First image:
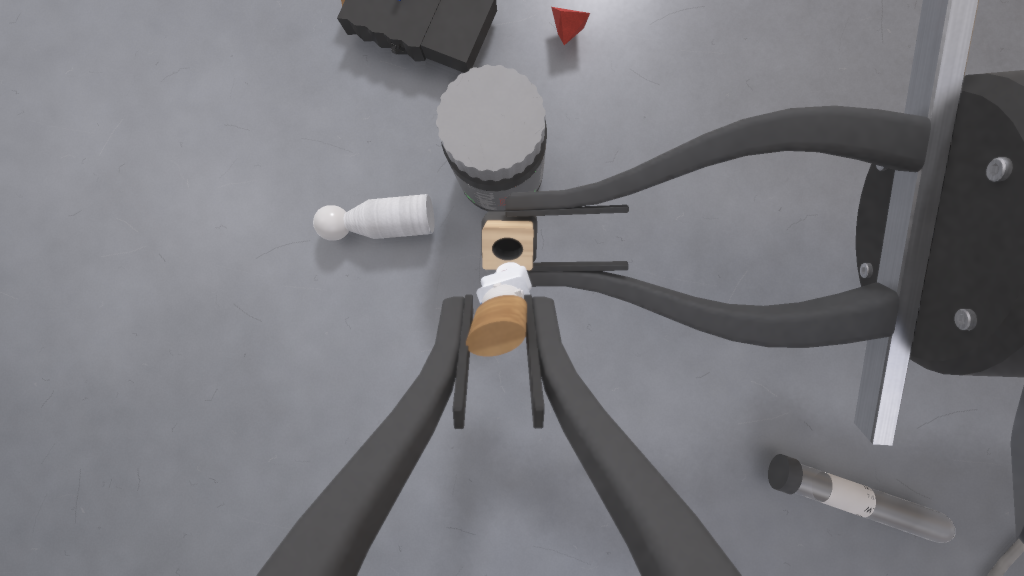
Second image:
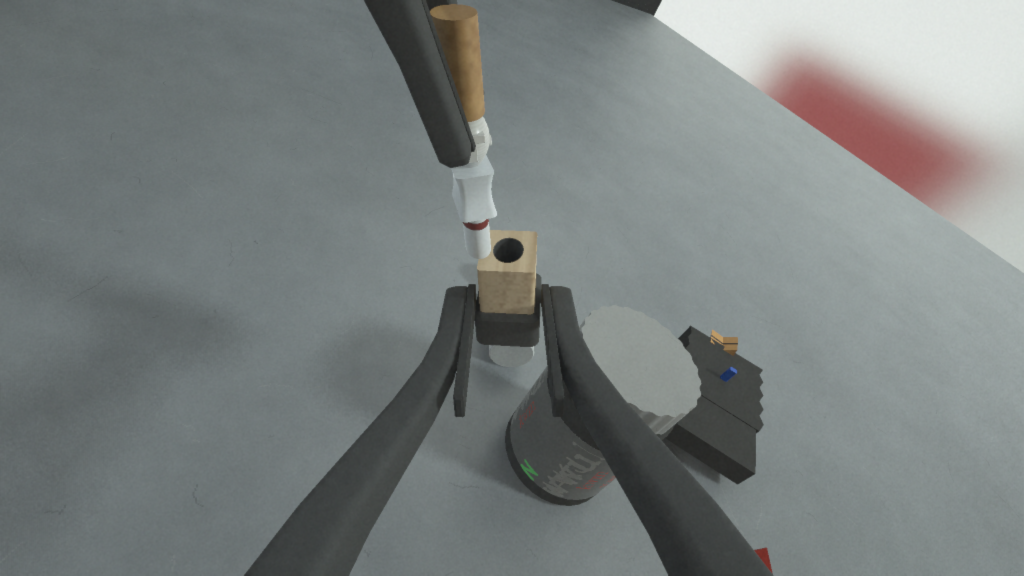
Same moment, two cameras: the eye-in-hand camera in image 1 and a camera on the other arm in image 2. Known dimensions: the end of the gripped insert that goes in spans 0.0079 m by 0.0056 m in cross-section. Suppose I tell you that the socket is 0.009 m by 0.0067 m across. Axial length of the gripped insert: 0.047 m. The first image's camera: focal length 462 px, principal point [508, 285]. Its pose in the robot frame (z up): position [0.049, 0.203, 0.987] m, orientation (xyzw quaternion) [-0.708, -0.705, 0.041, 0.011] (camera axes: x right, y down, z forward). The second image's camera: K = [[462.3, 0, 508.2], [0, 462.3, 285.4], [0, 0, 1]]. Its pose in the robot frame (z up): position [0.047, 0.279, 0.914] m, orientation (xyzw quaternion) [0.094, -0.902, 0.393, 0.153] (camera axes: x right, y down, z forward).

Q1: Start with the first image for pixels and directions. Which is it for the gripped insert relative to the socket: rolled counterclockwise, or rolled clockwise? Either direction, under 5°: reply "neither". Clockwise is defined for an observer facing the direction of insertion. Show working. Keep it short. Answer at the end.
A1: Across its tip, its midline runs from [496, 275] to [521, 267]
Matched to the socket, that would run from [495, 271] to [521, 271]
So it's rolled about 19° counterclockwise
Answer: Counterclockwise
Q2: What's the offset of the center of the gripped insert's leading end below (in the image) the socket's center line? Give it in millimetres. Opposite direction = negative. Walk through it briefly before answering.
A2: Tip at [508, 271], socket at [507, 249]
Gap along the axis ≈ 0.3 mm
Pushed straight in, it lands at [508, 271]
Its miss has a component of 22.0 px down in the image
Scale that way ≈ 3.28 px/mm
Offset = 22.0 / 3.28 = 6.7 mm
Answer: 6.7
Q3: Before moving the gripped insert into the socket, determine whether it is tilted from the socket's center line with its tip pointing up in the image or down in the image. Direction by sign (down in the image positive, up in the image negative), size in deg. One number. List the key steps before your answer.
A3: Tip at [508, 271]
30 mm back along its center line: [501, 308]
If it were straight, that would be at [503, 305]
The difference has a component of 3.6 px down in the image
At about 3.99 px/mm, that's 3.6 / 3.99 = 0.9 mm
Its back end leans asin(0.9 / 30) = 2° that way, so its tip points up in the image
Answer: -2
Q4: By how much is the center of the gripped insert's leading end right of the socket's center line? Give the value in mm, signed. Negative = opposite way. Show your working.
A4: Tip at [508, 271], socket at [507, 249]
Gap along the axis ≈ 0.3 mm
Pushed straight in, it lands at [508, 271]
Its miss has a component of 1.1 px right
Scale that way ≈ 3.37 px/mm
Offset = 1.1 / 3.37 = 0.3 mm
Answer: 0.3
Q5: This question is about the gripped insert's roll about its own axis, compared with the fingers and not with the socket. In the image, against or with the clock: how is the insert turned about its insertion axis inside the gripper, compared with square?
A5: against the clock
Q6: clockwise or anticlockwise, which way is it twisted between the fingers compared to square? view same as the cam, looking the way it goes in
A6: anticlockwise
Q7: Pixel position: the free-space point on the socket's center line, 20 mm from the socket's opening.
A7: [504, 266]
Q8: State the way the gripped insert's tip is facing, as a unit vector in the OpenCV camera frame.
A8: [0.06, -0.32, 0.94]
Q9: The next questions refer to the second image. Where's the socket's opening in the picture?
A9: [508, 249]
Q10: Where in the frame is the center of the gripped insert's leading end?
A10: [478, 249]
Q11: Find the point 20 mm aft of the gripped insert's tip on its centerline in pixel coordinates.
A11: [469, 167]
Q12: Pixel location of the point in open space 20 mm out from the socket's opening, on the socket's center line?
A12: [507, 169]
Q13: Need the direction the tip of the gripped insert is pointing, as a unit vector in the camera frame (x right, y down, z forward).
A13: [0.04, 0.75, 0.66]
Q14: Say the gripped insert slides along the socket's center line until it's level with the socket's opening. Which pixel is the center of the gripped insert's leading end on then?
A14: [478, 249]
